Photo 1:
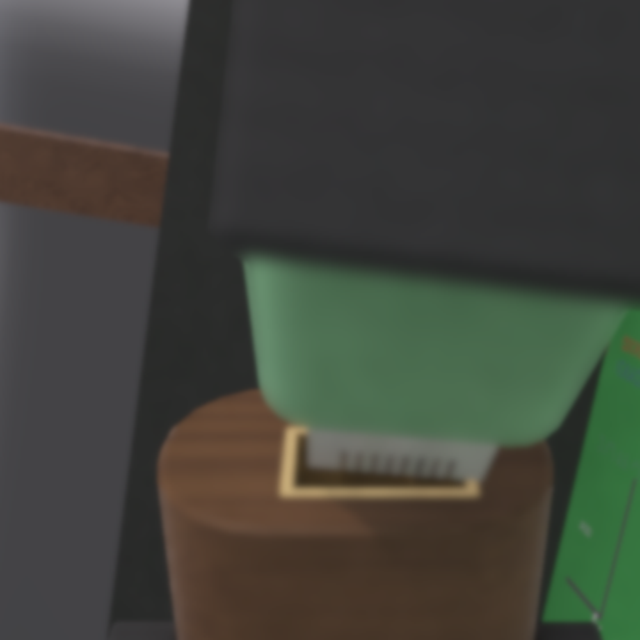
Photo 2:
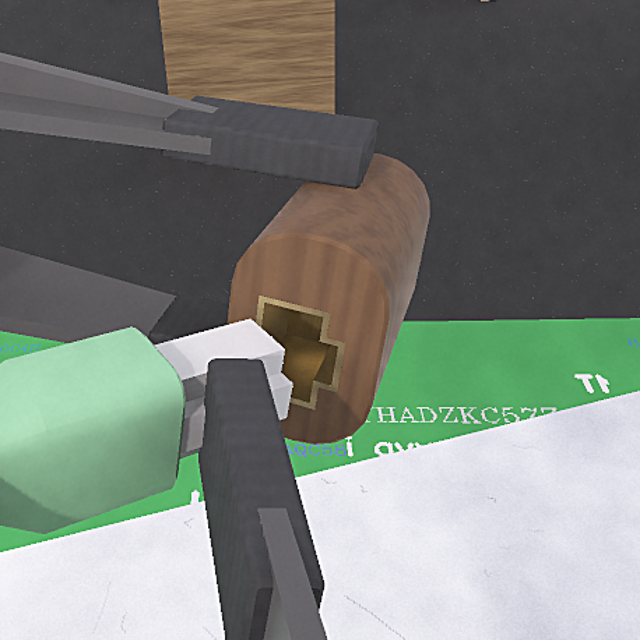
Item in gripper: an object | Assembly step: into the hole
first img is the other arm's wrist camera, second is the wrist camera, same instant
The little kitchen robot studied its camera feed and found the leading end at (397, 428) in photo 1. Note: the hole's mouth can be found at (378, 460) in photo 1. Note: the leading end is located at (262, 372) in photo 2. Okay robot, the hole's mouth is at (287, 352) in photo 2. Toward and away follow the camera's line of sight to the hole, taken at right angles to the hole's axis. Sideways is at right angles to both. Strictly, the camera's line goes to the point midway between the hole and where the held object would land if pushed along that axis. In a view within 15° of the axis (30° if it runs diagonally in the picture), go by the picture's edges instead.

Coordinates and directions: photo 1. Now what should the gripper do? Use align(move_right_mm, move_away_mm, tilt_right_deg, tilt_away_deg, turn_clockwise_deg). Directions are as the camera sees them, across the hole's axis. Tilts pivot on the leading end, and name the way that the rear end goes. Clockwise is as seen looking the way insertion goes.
align(-1.3, 1.7, -3, 36, -4)
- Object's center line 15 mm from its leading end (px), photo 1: (417, 332)
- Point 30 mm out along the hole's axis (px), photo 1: (384, 22)
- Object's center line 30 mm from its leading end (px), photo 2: (30, 444)
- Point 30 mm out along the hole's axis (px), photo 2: (199, 503)
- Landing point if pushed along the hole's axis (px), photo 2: (271, 357)
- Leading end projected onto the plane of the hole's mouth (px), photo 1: (396, 475)
